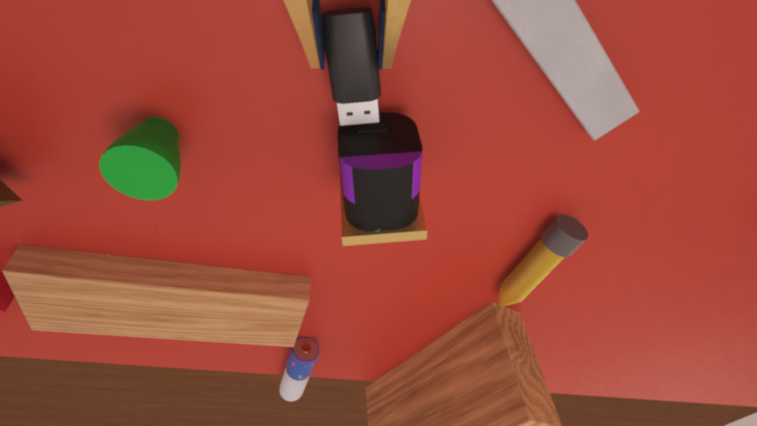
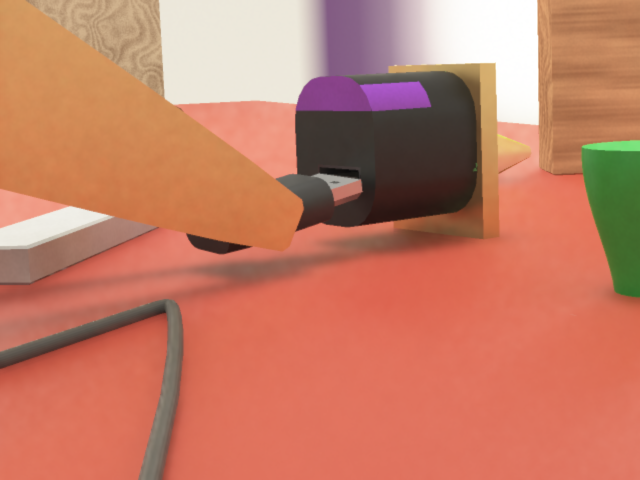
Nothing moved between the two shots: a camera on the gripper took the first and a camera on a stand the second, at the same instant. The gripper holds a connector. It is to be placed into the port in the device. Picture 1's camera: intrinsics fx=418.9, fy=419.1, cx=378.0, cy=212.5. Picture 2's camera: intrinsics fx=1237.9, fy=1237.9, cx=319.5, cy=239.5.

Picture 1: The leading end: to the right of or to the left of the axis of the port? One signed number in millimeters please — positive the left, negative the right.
+4.5
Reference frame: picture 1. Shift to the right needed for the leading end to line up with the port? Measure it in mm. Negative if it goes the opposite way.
+4.5
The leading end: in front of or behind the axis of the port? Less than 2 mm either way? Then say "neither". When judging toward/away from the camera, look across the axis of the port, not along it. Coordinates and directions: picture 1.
neither
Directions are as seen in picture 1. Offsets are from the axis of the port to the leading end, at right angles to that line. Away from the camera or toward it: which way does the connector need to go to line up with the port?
toward
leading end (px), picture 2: (341, 186)
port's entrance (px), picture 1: (372, 129)
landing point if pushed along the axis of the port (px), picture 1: (360, 128)
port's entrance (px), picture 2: (339, 179)
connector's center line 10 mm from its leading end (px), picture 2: (306, 197)
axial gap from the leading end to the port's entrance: 2.8 mm
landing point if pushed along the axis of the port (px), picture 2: (351, 185)
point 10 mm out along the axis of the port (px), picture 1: (371, 104)
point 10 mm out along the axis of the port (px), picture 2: (302, 183)
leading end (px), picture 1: (359, 121)
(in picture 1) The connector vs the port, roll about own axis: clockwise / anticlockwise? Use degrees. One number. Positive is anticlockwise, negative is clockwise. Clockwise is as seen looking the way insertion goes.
-3
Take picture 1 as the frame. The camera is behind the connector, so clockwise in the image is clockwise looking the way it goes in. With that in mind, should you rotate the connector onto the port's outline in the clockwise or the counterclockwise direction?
Rotate it in the counterclockwise direction.
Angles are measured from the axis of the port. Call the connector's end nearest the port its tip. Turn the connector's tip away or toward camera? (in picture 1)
away
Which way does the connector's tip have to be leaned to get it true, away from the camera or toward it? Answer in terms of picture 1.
Away
